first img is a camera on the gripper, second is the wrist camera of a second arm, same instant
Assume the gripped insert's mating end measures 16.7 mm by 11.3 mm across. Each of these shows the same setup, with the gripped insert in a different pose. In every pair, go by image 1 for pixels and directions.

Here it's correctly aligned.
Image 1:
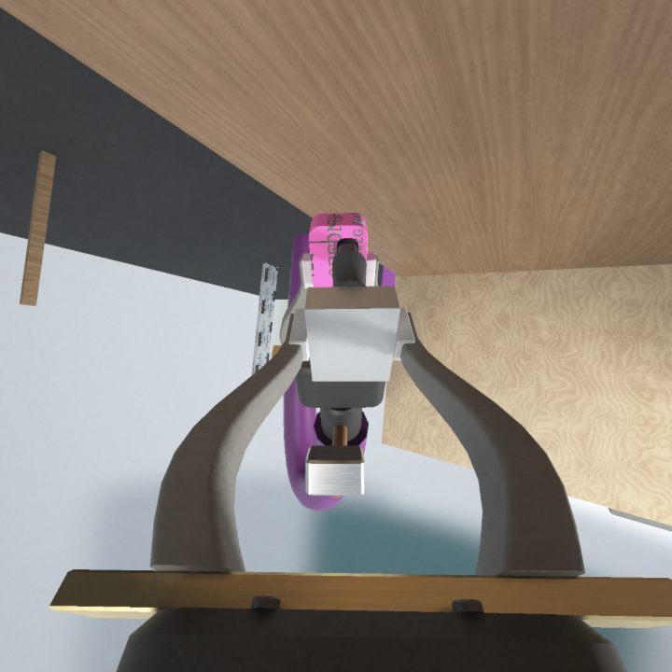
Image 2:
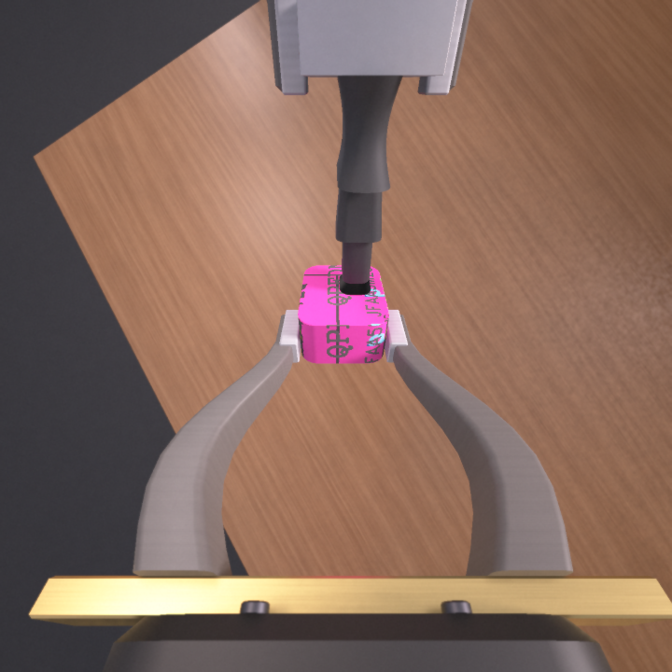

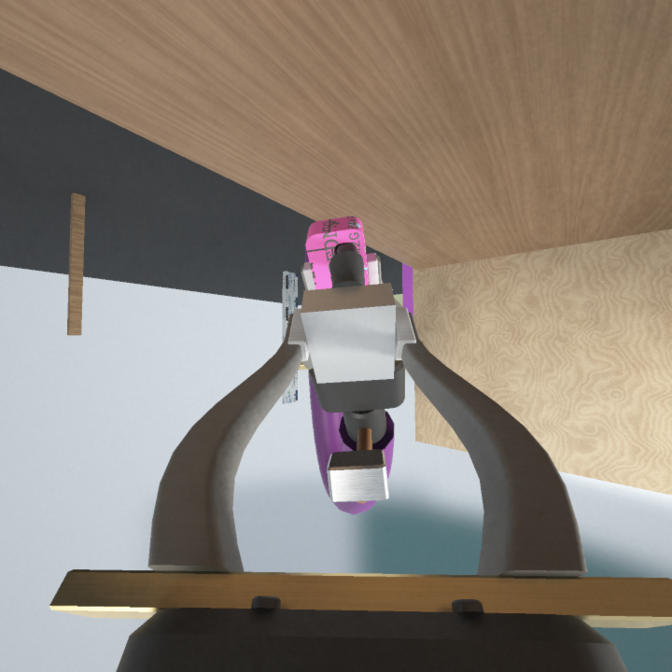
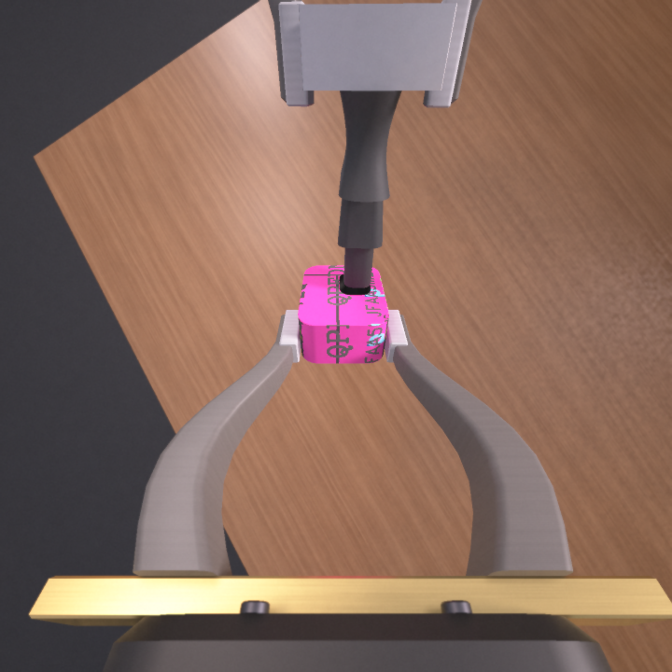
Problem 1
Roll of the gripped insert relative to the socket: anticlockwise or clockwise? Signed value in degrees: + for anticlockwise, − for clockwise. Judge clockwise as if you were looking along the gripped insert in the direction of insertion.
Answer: -2
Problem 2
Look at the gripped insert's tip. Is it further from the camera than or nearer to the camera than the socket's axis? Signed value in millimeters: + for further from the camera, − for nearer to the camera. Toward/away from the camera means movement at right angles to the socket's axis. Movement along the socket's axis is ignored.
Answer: -1.4
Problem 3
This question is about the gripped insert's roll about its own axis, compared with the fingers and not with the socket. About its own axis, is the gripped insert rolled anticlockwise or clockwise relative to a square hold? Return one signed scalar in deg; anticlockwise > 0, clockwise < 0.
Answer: +5
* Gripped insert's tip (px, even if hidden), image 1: (347, 256)
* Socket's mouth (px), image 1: (346, 257)
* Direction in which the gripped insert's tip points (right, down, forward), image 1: [0.02, -0.66, 0.75]

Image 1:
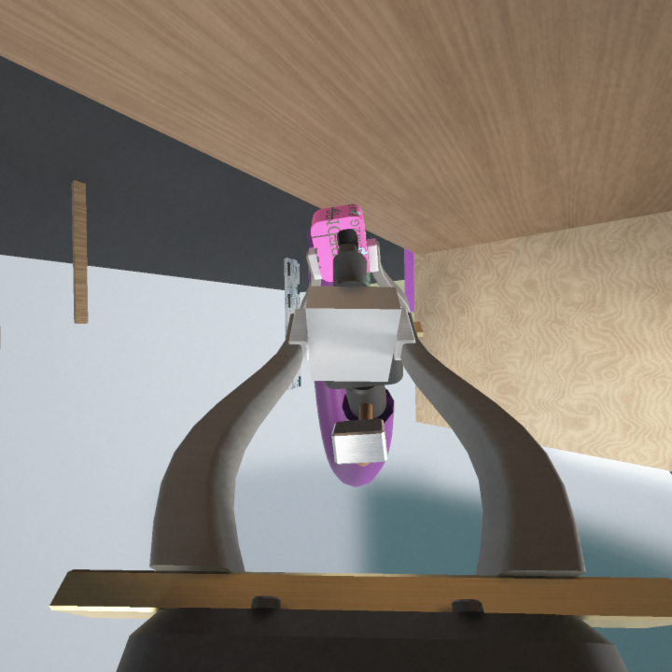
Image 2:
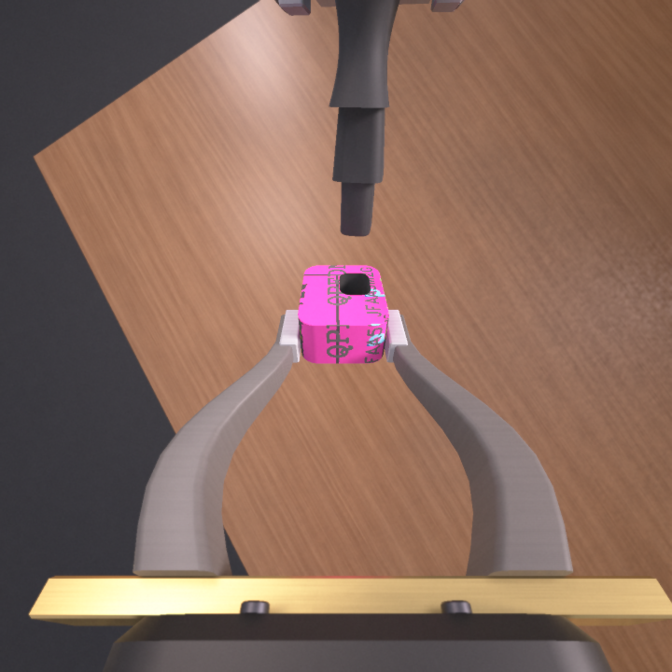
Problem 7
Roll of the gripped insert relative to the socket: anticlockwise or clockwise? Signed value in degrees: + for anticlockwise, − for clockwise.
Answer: -10
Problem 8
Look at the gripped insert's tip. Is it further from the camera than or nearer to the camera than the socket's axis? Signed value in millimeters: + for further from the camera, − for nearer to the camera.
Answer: -2.9
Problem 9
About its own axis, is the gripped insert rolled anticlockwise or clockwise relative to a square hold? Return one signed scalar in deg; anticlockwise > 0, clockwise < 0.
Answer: -1
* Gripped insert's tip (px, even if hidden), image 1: (347, 256)
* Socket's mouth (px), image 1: (347, 242)
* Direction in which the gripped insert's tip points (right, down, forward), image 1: [0.02, -0.66, 0.75]

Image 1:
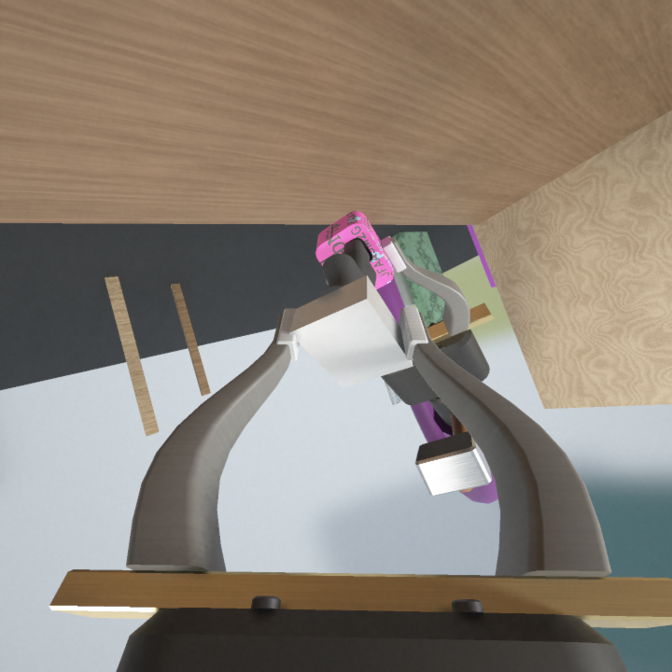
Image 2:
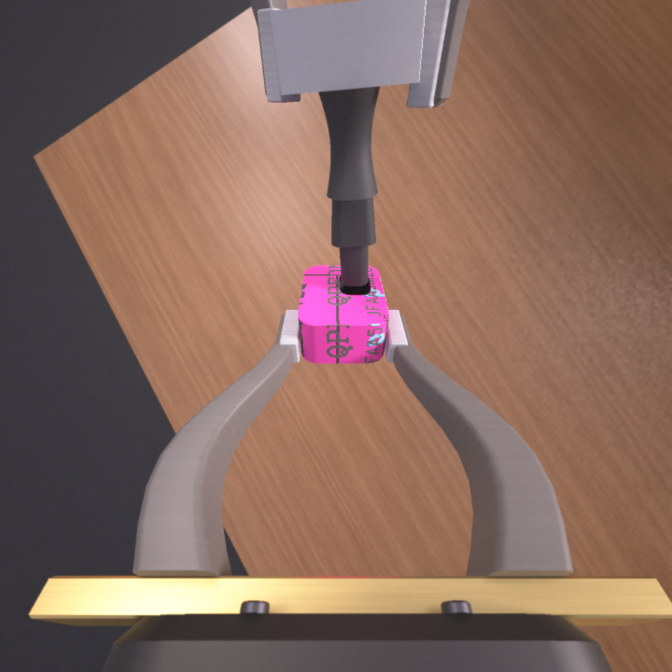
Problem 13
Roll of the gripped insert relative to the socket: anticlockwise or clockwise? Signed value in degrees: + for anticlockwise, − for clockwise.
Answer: -2
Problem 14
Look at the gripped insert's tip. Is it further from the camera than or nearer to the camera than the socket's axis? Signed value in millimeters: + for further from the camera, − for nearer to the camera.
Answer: -1.5
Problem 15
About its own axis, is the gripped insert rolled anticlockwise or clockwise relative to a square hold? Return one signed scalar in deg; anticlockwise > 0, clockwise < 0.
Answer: +31
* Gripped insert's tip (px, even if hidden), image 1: (356, 252)
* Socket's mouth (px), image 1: (358, 252)
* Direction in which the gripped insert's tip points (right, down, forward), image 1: [0.07, -0.69, 0.72]
